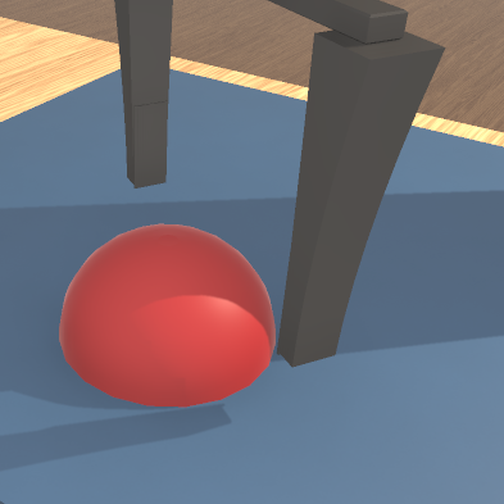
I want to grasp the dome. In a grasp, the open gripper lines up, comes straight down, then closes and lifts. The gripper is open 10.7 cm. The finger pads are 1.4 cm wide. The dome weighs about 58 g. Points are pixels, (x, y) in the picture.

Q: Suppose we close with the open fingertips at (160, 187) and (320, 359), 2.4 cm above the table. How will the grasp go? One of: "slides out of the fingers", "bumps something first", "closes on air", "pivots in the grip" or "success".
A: slides out of the fingers
